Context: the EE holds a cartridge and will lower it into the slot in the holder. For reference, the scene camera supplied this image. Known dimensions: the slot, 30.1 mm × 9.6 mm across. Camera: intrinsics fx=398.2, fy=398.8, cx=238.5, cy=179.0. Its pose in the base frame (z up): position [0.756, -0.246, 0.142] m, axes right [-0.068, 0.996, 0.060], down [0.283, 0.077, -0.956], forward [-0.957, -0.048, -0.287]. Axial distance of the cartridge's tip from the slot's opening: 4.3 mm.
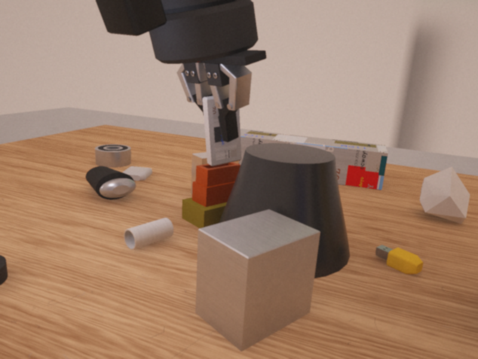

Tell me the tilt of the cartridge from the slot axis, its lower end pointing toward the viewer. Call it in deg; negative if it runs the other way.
-4
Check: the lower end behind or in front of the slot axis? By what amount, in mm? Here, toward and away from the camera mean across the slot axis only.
Unclear from this view: somewhere between 8 mm in front and 7 mm behind. I'd look again from closer, or from another side.
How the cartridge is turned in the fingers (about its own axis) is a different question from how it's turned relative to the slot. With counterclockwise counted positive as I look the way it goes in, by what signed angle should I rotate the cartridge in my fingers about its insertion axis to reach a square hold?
12°
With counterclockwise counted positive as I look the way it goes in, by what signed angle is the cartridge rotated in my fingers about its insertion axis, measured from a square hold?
-12°
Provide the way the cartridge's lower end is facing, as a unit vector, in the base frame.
[-0.08, 0.10, -0.99]
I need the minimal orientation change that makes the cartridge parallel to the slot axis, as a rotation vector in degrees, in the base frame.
[-6, -5, 0]
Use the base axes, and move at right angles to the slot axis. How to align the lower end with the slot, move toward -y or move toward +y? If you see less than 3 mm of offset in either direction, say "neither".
-y
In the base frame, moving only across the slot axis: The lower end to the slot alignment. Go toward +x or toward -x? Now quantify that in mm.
Hard to tell from this view: probably between 15 mm -x and 1 mm -x. A closer look or another angle would help.
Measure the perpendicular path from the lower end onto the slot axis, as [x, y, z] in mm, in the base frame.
[-5.7, -5.6, 0.0]
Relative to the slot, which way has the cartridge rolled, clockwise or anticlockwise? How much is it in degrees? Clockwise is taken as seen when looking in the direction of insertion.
clockwise, 12°
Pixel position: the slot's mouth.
(218, 165)
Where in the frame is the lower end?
(224, 162)
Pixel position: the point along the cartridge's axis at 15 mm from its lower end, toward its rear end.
(223, 145)
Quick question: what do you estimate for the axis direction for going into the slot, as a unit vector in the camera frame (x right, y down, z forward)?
[-0.06, 0.96, 0.29]
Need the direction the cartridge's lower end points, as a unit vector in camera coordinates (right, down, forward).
[0.04, 0.93, 0.36]
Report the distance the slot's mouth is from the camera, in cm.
35.8 cm
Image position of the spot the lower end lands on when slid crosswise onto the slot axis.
(219, 160)
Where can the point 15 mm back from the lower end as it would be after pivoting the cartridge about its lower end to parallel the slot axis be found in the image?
(225, 145)
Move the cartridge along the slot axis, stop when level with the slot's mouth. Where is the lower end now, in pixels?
(224, 167)
